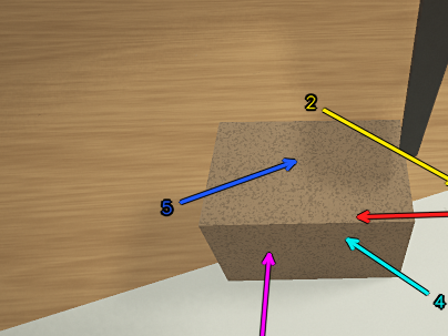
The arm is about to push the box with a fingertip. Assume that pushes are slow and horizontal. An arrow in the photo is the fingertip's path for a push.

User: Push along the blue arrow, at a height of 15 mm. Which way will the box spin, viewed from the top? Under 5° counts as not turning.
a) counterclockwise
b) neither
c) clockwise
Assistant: c
